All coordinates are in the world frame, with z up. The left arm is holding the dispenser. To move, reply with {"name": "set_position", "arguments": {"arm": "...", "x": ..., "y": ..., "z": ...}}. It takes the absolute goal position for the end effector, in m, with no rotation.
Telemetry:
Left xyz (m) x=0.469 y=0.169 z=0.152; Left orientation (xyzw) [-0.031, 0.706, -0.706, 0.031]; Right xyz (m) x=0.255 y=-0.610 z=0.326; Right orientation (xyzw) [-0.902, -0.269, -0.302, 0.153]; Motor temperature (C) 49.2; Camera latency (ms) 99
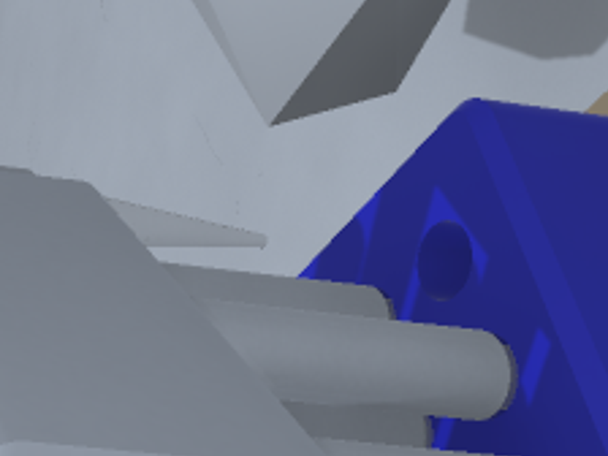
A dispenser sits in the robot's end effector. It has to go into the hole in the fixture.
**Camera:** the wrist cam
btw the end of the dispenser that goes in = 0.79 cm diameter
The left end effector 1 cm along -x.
{"name": "set_position", "arguments": {"arm": "left", "x": 0.459, "y": 0.169, "z": 0.152}}

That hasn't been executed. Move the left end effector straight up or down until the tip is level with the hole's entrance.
{"name": "set_position", "arguments": {"arm": "left", "x": 0.469, "y": 0.169, "z": 0.128}}

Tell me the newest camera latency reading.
99 ms
